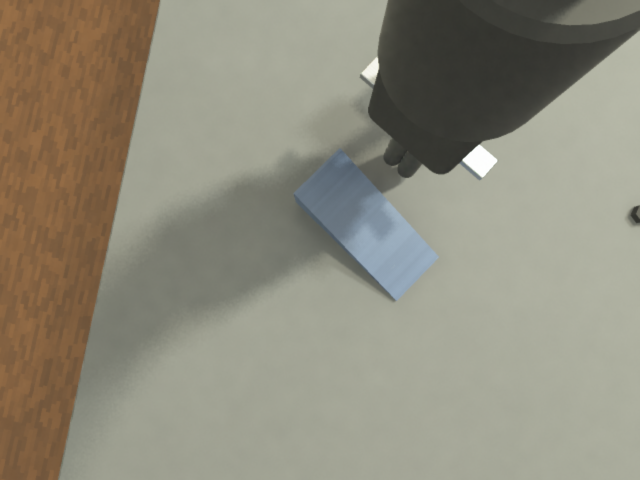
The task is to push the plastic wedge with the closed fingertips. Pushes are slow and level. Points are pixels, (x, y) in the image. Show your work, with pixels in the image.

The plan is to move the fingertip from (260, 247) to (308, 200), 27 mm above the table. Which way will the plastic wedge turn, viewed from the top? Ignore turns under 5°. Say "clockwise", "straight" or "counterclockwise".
Center of mass: (353, 213)
Looking along the push, its line passes 28 mm left of the center of mass.
Pushing on the left turns it clockwise.
Answer: clockwise
